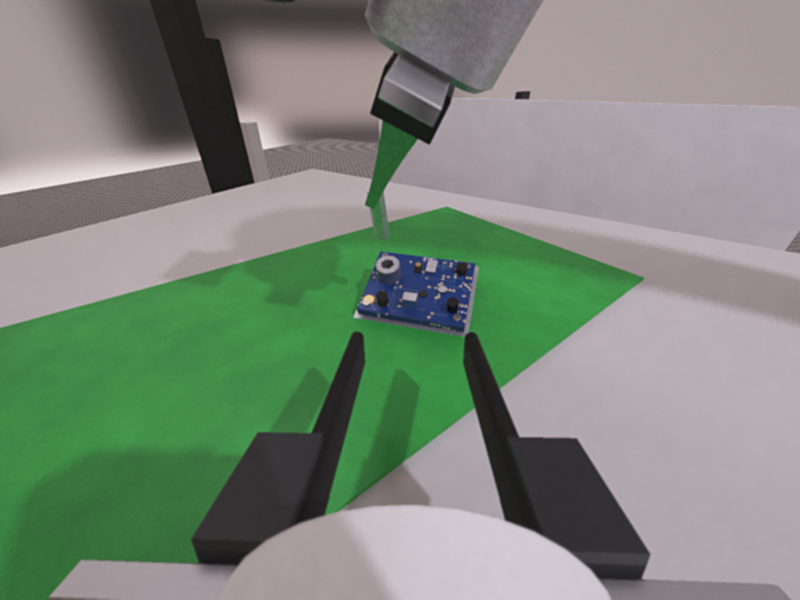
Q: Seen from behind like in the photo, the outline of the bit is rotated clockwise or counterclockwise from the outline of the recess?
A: counterclockwise
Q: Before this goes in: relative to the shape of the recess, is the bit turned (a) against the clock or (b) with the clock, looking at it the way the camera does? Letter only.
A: a
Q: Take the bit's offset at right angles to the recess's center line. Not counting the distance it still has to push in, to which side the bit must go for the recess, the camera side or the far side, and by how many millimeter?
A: To the far side, 1.8 mm.
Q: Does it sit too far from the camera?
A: No.
